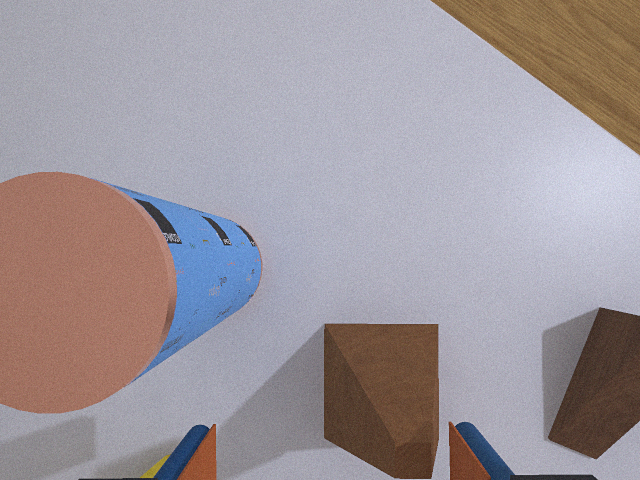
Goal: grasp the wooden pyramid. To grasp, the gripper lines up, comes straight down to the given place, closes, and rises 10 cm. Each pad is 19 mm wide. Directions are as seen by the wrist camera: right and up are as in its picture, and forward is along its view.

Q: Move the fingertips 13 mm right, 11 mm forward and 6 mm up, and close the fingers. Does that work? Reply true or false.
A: true

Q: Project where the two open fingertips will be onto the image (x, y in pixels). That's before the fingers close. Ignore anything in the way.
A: (259, 421) and (476, 419)

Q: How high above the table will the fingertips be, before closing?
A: 70 mm

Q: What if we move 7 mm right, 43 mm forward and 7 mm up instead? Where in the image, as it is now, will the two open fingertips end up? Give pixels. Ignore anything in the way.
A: (257, 387) and (436, 385)

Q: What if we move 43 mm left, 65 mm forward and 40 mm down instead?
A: (159, 468) and (319, 467)

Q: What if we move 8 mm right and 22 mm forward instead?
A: (250, 424) and (452, 422)

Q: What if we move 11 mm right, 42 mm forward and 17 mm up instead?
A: (264, 365) and (445, 363)

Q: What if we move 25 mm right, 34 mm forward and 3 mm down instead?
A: (295, 420) and (484, 418)

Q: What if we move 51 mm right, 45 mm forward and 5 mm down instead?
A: (355, 414) and (534, 412)
